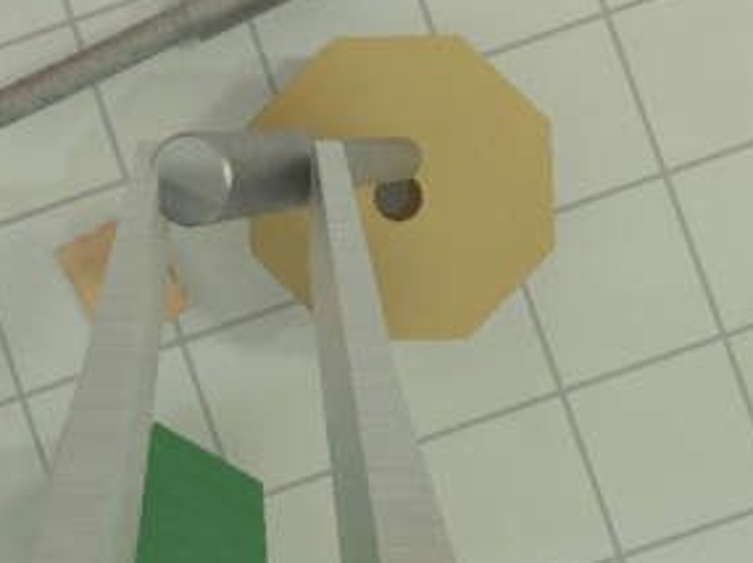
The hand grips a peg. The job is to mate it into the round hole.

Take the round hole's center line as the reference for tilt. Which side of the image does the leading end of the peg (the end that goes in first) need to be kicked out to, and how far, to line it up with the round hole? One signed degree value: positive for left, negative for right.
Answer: 26°
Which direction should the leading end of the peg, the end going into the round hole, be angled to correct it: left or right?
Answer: left
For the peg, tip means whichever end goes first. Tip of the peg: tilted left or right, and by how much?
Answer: Right by 26°
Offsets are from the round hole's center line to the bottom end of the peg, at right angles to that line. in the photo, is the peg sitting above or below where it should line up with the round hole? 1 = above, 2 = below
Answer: 1
